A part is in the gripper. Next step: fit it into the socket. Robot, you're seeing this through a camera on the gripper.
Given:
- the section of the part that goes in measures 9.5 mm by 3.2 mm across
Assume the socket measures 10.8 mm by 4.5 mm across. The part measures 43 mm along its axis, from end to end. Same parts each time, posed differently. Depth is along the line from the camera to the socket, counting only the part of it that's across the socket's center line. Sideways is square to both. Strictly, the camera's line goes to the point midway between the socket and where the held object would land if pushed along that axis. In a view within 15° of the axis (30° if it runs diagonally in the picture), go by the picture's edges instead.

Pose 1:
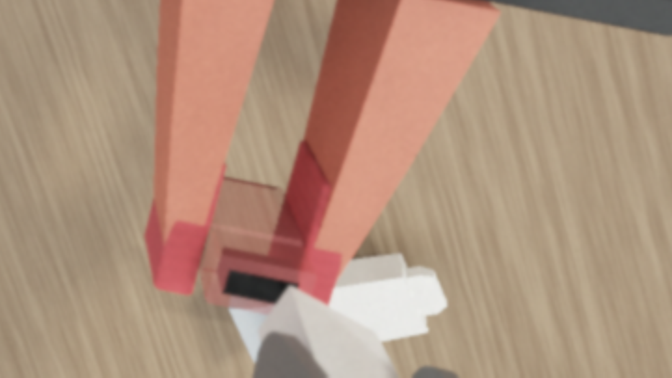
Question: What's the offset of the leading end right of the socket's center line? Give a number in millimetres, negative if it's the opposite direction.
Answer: +6

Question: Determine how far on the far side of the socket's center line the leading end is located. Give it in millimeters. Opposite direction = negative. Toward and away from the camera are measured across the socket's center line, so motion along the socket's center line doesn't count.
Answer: 0

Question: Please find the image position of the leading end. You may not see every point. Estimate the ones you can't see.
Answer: (306, 305)

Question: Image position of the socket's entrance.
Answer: (260, 288)

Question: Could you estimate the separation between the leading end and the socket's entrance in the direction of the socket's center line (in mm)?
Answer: 6

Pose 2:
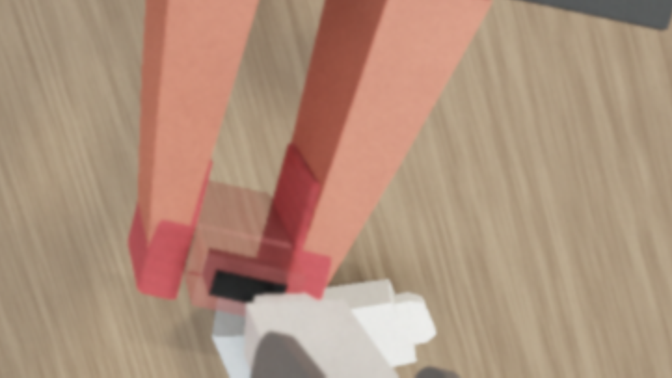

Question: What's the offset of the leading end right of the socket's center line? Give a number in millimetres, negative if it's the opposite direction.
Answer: +4

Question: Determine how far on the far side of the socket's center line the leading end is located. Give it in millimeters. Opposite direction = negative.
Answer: +2

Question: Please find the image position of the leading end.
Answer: (280, 302)

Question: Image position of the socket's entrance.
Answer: (248, 290)

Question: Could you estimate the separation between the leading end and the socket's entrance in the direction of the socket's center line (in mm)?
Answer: 1

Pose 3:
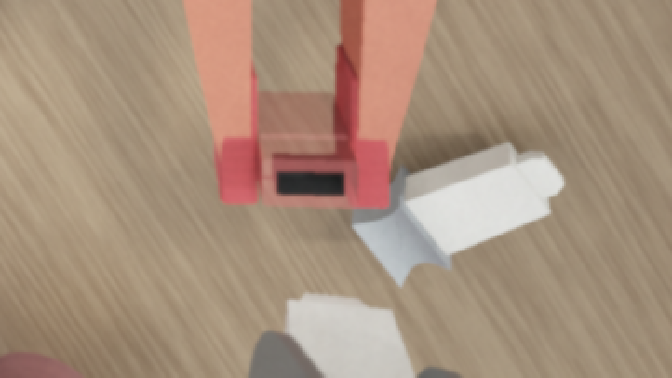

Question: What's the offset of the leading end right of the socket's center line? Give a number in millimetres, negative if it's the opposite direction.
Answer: -2

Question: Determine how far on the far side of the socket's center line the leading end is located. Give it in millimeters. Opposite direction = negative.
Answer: +5

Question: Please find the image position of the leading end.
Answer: (331, 303)

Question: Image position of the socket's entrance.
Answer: (310, 183)

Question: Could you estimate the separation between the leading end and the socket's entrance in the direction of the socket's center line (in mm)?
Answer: 22

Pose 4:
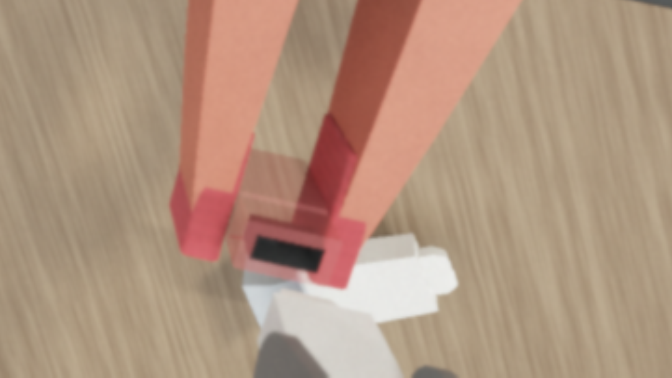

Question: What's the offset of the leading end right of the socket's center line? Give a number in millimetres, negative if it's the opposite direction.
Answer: 0

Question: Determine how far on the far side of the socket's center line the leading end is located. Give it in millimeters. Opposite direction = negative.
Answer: 0

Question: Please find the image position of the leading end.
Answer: (304, 300)

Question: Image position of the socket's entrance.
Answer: (287, 254)

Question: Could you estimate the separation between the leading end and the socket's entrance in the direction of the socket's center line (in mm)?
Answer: 11

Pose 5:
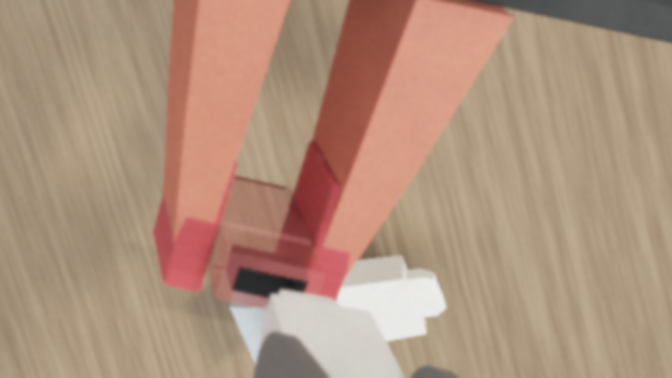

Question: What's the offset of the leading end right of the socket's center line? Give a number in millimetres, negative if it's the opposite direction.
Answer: +4

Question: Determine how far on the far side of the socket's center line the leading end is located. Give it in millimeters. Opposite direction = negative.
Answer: -3

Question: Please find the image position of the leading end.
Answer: (304, 300)

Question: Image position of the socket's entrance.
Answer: (269, 286)

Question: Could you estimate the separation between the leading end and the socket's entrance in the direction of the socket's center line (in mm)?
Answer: 8

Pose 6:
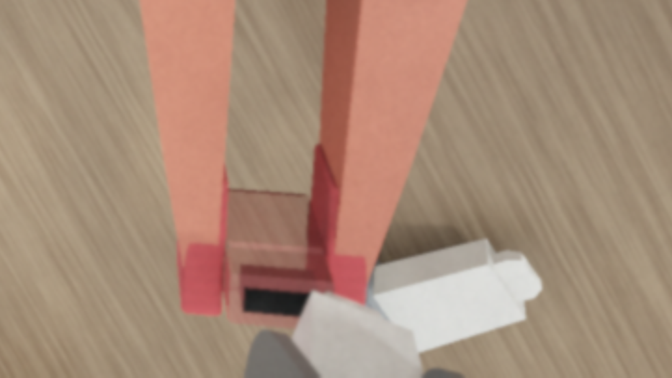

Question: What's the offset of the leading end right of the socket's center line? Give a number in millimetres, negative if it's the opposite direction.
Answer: +9

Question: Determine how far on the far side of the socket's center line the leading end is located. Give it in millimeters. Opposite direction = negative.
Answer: 0

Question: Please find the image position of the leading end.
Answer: (349, 307)

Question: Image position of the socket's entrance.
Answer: (280, 303)

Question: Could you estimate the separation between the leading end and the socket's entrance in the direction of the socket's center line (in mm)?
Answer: 4

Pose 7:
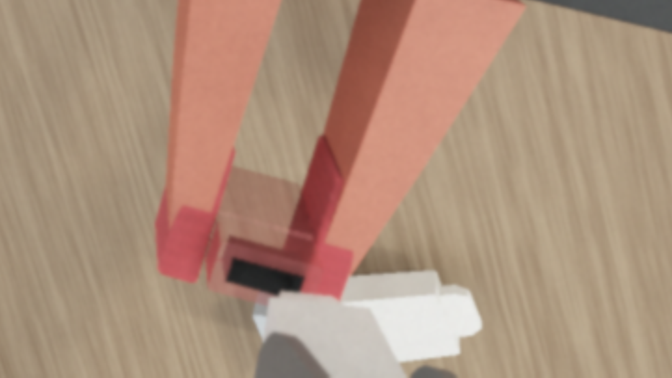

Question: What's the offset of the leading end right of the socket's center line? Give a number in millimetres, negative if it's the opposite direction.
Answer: +5

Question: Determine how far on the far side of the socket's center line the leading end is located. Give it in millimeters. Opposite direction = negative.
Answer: +2

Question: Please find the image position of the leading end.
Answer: (305, 301)

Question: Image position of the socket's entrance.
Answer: (265, 279)

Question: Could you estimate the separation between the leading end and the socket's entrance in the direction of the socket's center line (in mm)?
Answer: 3

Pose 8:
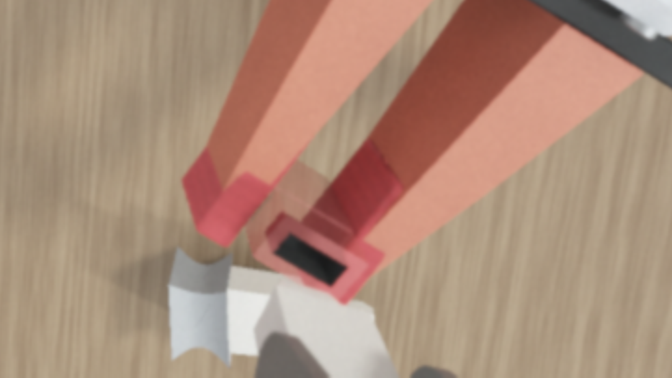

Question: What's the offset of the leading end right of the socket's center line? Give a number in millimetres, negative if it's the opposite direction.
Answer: -3

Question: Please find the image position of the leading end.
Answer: (301, 292)

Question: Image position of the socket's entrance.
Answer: (310, 260)

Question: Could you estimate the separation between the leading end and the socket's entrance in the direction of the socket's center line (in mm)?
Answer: 6
